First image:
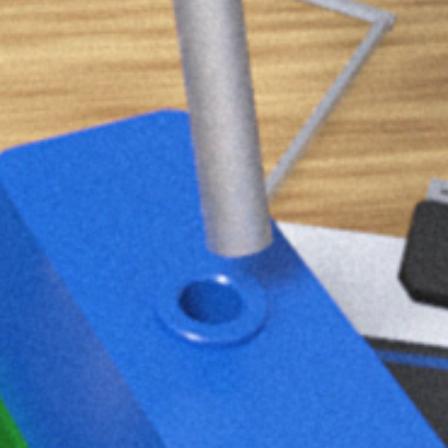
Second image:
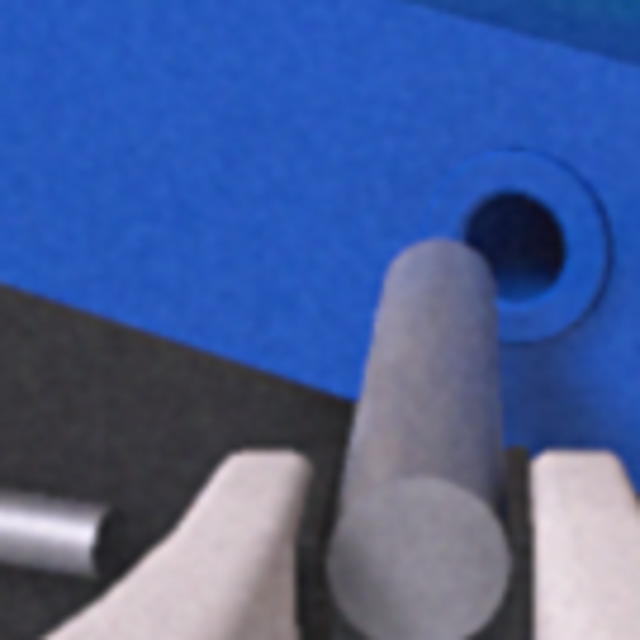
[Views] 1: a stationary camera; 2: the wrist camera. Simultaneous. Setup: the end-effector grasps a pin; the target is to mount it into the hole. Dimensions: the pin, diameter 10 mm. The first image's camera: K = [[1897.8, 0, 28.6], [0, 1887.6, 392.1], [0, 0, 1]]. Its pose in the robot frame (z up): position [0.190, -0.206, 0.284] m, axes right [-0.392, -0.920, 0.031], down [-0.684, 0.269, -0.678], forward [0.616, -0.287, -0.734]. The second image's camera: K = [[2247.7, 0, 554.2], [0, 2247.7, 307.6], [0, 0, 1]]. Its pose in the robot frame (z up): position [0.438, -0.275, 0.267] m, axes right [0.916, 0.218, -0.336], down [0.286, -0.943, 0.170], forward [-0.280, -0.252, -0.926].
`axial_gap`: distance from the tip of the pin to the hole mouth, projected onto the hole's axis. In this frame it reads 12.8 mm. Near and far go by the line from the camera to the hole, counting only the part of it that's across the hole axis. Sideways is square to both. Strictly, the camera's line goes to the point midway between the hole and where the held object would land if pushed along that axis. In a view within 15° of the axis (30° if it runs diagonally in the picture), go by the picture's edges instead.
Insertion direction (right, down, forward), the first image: [-0.03, 0.68, 0.73]
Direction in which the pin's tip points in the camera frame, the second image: [-0.03, -0.20, 0.98]
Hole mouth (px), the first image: [211, 299]
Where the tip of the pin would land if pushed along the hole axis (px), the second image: [491, 272]

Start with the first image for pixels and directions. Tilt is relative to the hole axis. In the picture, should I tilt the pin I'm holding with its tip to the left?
Yes
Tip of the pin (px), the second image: [439, 295]
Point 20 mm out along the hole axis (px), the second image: [428, 283]
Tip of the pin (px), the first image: [239, 241]
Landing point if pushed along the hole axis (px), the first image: [230, 300]
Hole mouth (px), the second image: [512, 249]
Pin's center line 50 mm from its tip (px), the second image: [428, 442]

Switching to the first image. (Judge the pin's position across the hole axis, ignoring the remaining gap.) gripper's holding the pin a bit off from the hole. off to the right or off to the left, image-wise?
to the right

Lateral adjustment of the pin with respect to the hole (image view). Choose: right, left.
Left
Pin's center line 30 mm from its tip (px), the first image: [215, 58]
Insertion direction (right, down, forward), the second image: [0.34, -0.17, 0.93]

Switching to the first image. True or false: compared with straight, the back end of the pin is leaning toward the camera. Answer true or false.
false
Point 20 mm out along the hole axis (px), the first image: [224, 205]
